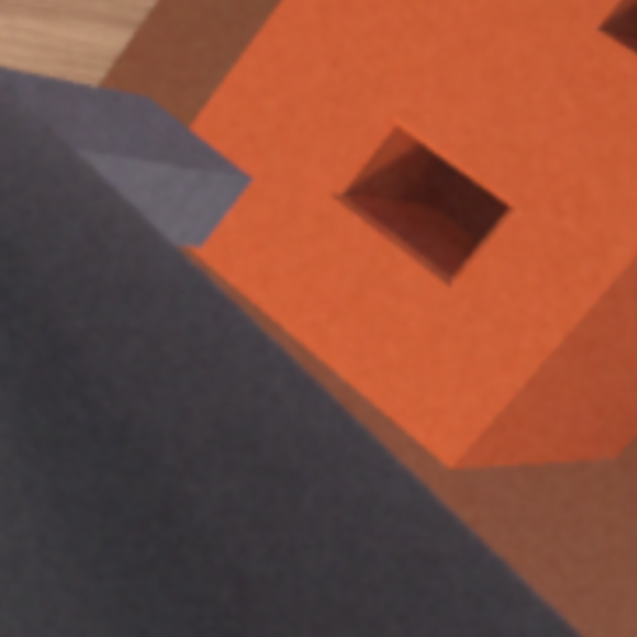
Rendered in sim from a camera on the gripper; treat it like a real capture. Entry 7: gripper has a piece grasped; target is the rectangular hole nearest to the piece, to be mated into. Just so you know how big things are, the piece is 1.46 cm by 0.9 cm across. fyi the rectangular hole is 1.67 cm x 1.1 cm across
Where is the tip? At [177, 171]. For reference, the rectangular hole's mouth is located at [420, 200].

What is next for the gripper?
It's lined up and straight, so push it straight in.

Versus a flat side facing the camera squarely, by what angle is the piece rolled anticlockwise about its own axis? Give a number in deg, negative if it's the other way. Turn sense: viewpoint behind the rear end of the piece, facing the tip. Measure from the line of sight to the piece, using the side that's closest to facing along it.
-28

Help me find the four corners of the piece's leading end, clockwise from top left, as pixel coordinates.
[152, 107], [246, 181], [203, 237], [112, 162]

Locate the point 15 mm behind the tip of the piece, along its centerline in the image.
[100, 158]

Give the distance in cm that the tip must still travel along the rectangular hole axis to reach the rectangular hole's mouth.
5.58 cm

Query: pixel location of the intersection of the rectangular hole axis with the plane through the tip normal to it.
[177, 171]
